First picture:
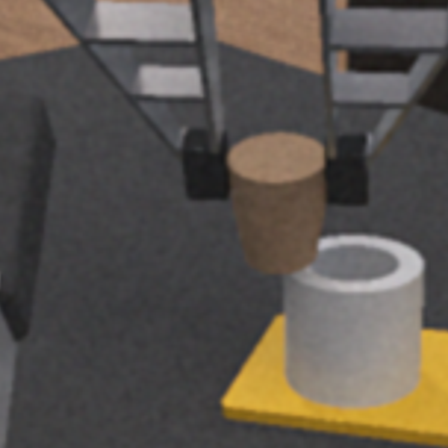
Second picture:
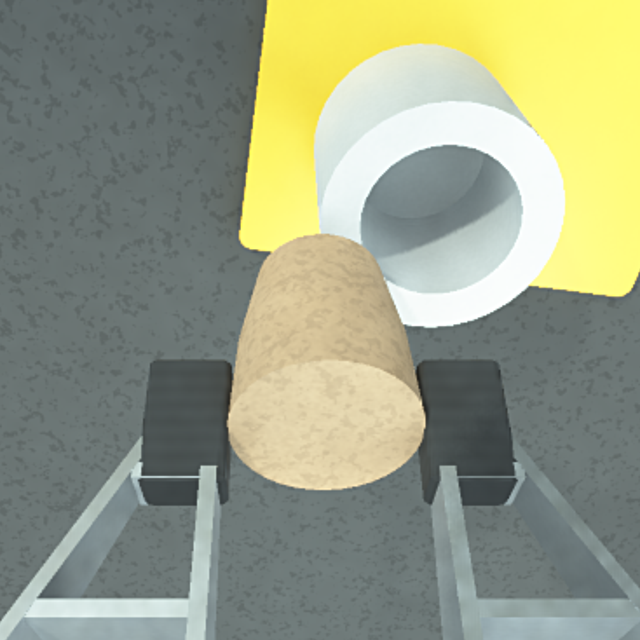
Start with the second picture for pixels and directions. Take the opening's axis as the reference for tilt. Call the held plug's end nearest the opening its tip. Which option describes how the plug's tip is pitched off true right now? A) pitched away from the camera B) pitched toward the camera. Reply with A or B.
B
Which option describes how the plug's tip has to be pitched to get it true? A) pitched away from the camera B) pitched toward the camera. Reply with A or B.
A
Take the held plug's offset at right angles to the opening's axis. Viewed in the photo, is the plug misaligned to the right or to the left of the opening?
Left
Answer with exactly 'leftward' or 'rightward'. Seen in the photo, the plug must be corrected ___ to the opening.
rightward
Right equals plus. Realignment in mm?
18 mm
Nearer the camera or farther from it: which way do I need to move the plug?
Nearer the camera.
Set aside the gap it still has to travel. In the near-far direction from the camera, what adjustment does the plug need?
Move it nearer the camera.
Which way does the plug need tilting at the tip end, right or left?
Left
